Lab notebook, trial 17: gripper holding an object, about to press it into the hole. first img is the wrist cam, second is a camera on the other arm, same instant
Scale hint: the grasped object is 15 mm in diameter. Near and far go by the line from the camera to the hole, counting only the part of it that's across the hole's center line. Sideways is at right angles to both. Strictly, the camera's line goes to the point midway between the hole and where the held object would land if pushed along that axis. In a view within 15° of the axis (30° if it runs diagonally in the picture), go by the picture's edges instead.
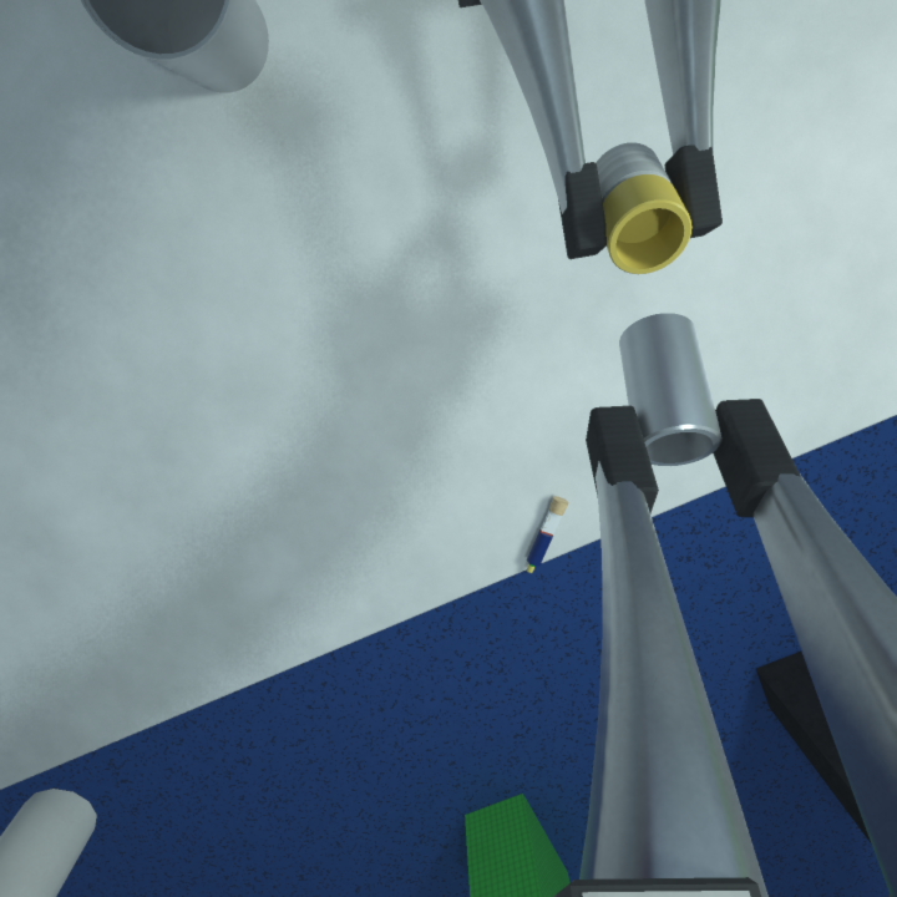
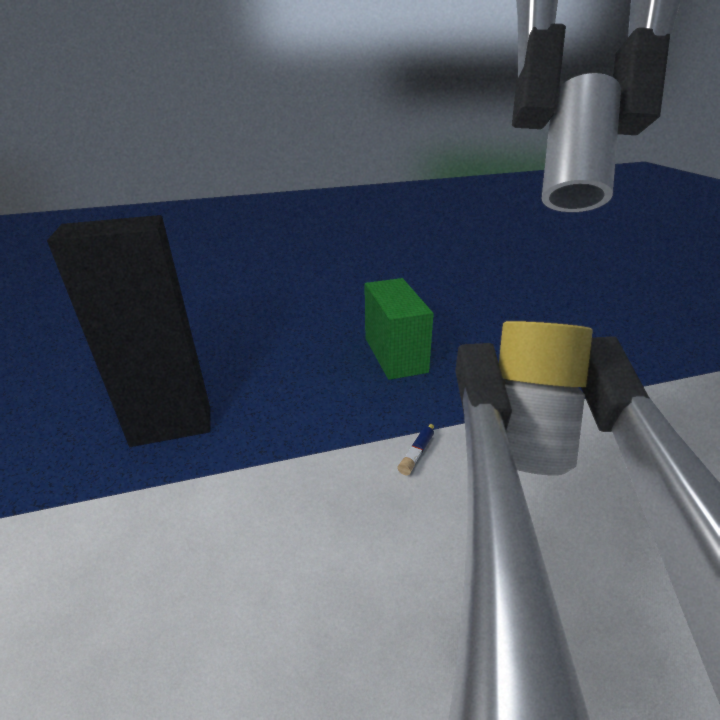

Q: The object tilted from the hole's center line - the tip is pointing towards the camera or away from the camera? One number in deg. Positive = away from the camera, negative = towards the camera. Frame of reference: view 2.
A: -11

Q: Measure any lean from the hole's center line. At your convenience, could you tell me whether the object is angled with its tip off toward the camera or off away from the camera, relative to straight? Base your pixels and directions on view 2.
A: Toward

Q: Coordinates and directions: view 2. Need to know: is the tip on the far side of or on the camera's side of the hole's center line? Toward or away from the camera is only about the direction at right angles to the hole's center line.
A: far side

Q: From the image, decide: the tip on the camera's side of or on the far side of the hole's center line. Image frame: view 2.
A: far side

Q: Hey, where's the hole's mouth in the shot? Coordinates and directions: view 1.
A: (649, 239)

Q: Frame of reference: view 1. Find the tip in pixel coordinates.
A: (656, 338)

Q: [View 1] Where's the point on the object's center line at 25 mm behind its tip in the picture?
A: (677, 443)

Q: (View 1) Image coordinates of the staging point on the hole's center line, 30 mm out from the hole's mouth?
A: (684, 319)

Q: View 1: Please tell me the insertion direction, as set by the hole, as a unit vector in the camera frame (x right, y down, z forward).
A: [-0.01, -0.76, 0.65]

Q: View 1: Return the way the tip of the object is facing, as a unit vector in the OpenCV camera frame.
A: [0.03, -0.87, 0.49]

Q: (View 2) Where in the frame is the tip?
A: (576, 196)

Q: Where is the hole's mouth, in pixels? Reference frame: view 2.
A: (546, 325)

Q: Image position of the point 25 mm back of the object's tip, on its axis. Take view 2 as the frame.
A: (585, 99)

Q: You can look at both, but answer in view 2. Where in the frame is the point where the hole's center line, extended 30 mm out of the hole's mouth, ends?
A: (561, 191)

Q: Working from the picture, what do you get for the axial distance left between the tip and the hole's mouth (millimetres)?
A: 30.4 mm

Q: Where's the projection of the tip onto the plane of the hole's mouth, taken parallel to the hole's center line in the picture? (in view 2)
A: (561, 327)

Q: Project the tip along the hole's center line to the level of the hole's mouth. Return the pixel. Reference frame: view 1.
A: (626, 257)

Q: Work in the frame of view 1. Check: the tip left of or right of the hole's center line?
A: left

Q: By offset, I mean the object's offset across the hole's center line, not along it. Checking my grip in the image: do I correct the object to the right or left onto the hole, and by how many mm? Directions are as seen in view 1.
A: Right, 6.1 mm

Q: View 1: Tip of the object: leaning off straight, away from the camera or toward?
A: Toward

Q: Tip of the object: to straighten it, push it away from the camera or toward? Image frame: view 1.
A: Away
